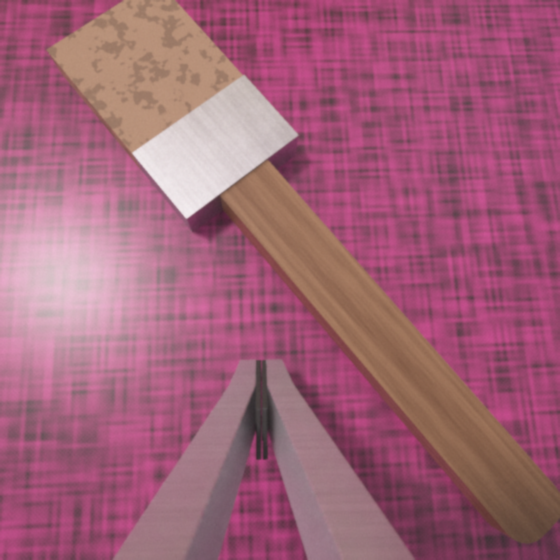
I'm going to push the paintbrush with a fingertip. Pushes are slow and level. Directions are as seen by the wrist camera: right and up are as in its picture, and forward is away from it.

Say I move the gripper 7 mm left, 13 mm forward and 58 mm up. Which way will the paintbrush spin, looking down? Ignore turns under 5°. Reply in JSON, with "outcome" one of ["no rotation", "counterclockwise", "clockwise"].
{"outcome": "no rotation"}

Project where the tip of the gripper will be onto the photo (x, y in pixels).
(239, 178)
